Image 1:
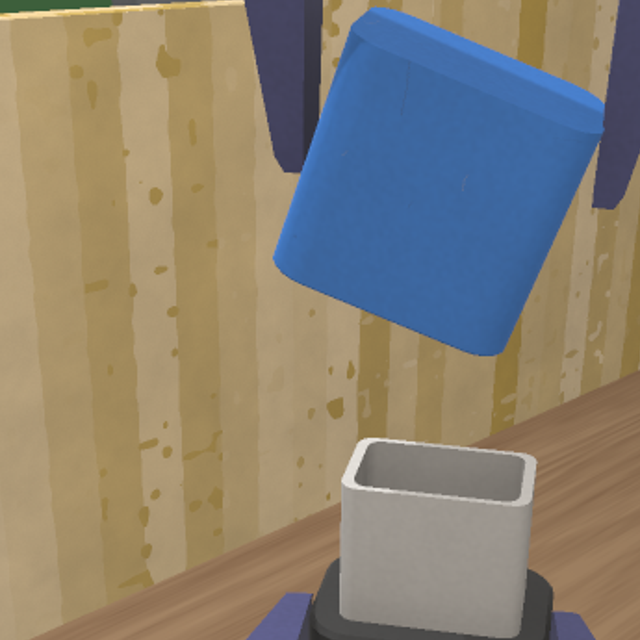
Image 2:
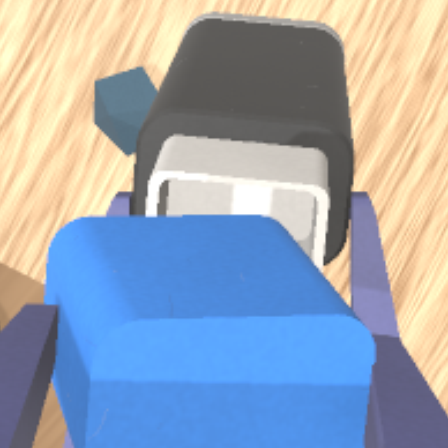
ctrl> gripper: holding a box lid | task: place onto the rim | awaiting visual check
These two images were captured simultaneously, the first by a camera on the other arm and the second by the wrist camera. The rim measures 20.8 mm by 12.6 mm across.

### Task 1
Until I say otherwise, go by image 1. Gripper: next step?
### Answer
Swing the box lid's back end 18° left and 5° away from the camera, pivoting on its leading end. Move the box lid 5.7 mm right. Then push it straight on.
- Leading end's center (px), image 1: (396, 287)
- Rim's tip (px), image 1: (441, 470)
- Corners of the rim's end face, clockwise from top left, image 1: (360, 436), (537, 454), (530, 508), (338, 487)
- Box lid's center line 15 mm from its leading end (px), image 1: (447, 158)
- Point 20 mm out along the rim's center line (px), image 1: (450, 301)
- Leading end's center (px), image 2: (168, 294)
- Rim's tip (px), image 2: (235, 231)
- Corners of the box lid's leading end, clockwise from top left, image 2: (49, 215), (295, 213), (278, 368), (37, 376)
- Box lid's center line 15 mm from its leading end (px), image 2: (204, 359)
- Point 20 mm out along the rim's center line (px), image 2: (225, 290)
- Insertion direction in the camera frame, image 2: [0.05, -0.15, 0.99]
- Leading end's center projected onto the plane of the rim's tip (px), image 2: (185, 230)
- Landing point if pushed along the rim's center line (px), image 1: (390, 467)
